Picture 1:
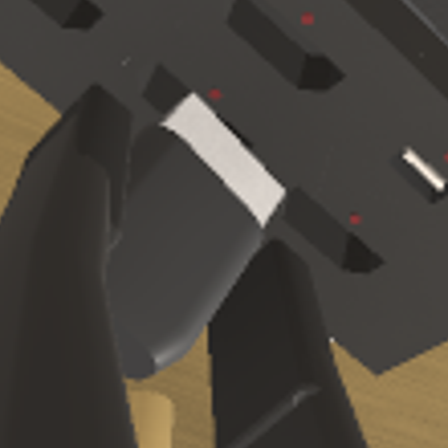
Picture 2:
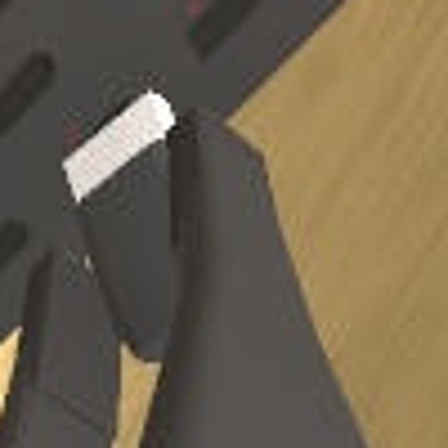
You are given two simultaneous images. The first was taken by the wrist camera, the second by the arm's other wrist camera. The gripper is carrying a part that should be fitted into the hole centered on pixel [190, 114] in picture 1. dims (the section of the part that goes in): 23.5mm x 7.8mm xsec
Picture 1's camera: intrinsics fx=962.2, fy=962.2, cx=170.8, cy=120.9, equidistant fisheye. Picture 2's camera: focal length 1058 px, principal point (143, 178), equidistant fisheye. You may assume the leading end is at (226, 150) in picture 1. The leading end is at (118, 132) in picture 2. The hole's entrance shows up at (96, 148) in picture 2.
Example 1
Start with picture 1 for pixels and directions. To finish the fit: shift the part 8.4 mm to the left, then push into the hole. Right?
No. Swing the part's rear end 12° to the right and 5° toward the viewer, pivoting on its leading end. Then make that move, and push it straight in.
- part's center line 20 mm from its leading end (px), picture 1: (171, 221)
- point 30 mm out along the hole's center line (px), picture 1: (140, 225)
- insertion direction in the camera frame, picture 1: [0.27, -0.57, 0.77]
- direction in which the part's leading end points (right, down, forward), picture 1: [0.48, -0.55, 0.69]
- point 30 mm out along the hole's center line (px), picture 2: (140, 253)
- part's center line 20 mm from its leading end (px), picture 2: (149, 216)
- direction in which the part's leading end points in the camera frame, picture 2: [-0.30, -0.80, 0.52]
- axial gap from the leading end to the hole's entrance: 5.2 mm
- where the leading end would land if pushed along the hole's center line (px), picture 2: (110, 116)
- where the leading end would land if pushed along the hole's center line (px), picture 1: (233, 132)
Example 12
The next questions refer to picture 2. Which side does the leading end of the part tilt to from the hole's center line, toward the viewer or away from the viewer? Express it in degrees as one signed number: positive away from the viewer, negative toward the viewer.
-13
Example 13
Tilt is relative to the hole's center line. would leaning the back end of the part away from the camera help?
no
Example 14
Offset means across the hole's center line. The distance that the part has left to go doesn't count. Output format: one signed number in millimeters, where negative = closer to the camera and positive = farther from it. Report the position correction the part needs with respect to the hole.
6.6
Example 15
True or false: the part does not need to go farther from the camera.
False
